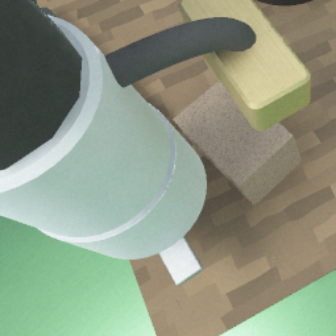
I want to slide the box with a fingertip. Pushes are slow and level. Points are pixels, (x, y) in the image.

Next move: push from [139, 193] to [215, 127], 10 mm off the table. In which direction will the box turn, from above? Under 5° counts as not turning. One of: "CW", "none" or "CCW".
CW
